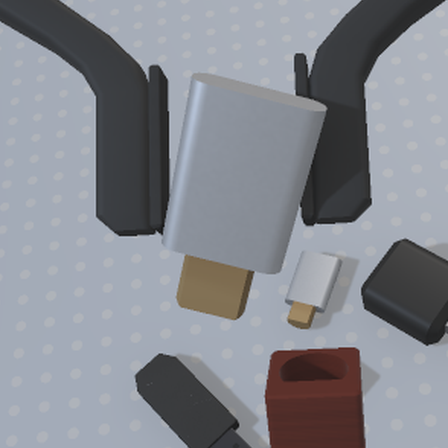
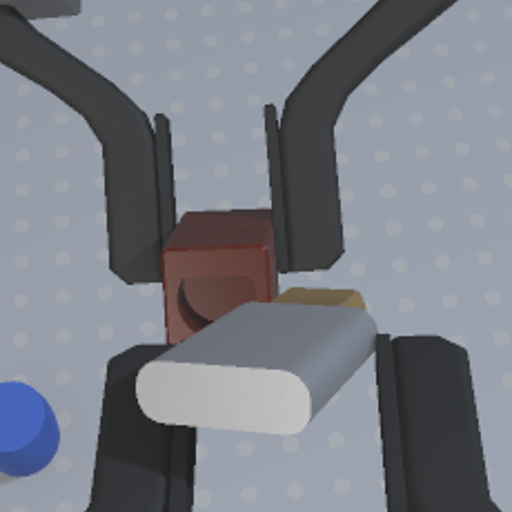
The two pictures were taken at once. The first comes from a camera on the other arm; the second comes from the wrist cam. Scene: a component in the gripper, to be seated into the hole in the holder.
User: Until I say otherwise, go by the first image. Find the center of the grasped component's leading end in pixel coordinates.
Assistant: (210, 305)
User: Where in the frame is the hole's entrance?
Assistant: (313, 370)
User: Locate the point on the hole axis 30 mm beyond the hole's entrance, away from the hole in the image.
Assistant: (294, 154)
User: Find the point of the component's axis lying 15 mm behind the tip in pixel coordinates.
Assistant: (234, 199)
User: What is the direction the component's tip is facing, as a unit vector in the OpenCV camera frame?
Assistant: [-0.23, 0.89, 0.39]
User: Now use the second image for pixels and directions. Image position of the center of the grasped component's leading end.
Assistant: (326, 311)
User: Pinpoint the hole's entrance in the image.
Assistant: (216, 299)
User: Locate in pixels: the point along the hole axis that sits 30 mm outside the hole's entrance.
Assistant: (191, 380)
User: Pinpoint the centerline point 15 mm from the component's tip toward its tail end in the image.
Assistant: (277, 351)
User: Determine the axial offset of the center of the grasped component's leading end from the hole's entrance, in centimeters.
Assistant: 1.09
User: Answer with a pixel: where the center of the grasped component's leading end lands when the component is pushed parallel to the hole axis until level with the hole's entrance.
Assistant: (325, 287)
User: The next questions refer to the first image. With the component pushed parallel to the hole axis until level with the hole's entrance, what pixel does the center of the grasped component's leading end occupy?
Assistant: (219, 378)
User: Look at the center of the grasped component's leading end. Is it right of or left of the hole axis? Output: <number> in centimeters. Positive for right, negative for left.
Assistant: -1.26
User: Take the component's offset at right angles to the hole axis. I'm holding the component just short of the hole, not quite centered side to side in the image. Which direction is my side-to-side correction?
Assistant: Rightward.
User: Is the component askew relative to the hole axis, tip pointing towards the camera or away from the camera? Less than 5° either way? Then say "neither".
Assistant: neither
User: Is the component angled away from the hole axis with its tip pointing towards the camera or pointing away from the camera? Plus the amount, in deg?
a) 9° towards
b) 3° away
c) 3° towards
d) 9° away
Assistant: b
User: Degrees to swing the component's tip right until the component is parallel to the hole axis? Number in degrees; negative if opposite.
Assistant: 19
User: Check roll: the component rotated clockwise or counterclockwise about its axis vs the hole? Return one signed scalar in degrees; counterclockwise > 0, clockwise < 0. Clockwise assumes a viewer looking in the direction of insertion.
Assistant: 0
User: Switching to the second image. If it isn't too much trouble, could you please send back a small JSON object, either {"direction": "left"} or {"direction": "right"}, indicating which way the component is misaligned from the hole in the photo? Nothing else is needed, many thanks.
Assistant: {"direction": "right"}
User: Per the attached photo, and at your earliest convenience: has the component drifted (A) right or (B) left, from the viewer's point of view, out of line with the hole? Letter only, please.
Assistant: A
